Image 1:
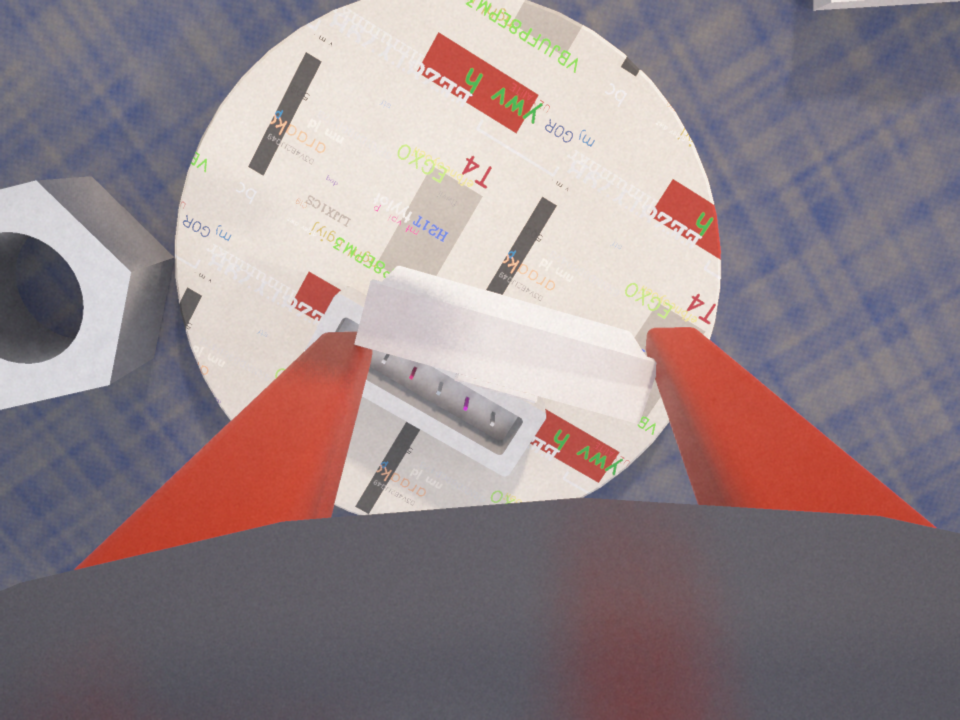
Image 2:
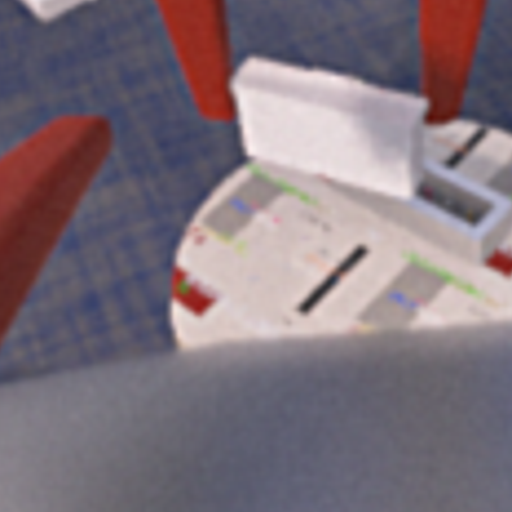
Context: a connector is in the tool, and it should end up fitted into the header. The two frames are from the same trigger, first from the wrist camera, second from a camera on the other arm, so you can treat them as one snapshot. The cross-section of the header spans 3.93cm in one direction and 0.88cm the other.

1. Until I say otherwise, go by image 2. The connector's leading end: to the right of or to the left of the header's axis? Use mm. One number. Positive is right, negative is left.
-18.5
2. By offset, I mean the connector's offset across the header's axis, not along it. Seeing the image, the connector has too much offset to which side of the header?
The left
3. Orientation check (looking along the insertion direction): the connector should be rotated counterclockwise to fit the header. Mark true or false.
False
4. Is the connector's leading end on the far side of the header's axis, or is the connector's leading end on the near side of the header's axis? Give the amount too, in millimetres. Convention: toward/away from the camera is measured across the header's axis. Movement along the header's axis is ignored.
13.6 mm to the near side
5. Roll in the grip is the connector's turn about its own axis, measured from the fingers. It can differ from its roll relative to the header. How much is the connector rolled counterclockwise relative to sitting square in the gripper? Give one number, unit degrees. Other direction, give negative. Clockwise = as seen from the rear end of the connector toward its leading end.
-17
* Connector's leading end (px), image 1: [507, 323]
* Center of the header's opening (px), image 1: [424, 387]
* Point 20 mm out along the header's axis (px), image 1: [412, 421]
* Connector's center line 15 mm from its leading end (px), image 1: [506, 345]
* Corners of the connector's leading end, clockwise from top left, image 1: [395, 264], [632, 331], [616, 381], [382, 315]
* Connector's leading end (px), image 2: [334, 164]
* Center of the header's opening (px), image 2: [418, 181]
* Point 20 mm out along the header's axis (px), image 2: [415, 117]
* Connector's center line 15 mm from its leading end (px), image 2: [328, 111]
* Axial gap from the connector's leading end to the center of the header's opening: 20.5 mm
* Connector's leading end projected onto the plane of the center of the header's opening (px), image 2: [342, 229]
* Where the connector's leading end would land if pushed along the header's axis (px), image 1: [507, 300]
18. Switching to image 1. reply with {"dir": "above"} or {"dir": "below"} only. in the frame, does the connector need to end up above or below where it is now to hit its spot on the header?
{"dir": "below"}
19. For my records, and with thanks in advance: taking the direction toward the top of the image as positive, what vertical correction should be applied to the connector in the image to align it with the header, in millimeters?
-16.9 mm
